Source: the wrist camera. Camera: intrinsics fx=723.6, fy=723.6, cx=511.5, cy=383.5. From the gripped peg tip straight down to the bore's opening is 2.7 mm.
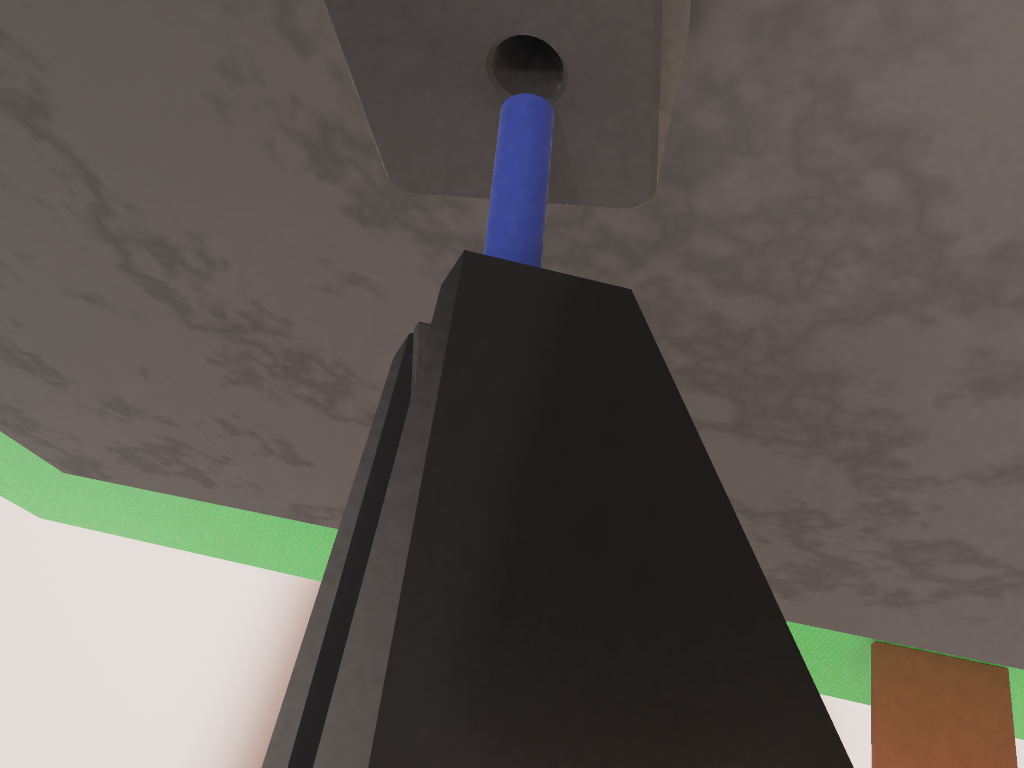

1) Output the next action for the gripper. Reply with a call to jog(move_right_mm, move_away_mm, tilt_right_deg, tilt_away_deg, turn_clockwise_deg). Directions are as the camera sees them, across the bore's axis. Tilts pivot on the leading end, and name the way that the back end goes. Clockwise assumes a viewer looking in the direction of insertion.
jog(-1.9, -3.5, -11, -5, 0)
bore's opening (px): [526, 72]
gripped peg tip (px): [527, 113]
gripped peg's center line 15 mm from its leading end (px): [517, 210]
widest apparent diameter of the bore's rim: 75 px
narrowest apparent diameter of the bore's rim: 63 px
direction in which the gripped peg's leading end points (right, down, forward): [0.09, -0.92, 0.38]
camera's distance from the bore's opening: 9.9 cm
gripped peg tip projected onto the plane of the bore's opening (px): [532, 100]
